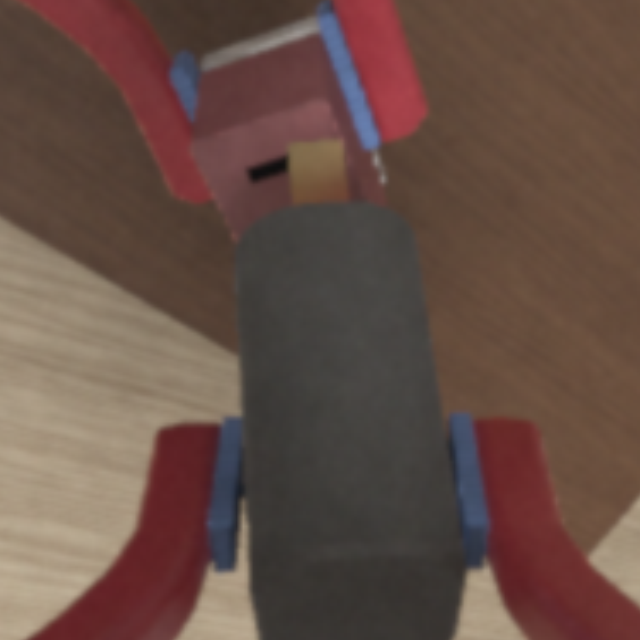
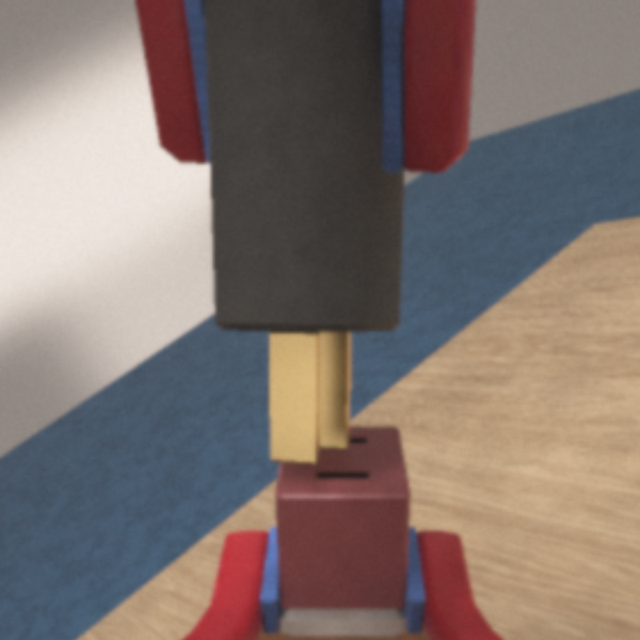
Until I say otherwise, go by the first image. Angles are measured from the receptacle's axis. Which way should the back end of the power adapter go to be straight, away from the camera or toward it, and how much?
Toward the camera, 12.3 degrees.
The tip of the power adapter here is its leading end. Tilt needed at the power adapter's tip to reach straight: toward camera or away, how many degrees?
Away, 12.3°
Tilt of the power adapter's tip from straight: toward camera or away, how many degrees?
Toward, 12.3°
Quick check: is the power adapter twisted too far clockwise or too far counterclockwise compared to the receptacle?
clockwise
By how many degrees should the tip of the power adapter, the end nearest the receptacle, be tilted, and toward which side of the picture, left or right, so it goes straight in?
3.9° to the right
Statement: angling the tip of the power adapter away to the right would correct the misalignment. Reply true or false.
true
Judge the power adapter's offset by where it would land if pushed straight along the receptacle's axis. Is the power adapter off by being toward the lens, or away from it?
Toward the lens, 4.8 mm.
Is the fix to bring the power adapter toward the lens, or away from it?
Away from the lens, 4.8 mm.
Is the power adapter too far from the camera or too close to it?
Too close to the camera, by 4.8 mm.
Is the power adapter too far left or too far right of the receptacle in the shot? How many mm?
Right, 2.7 mm
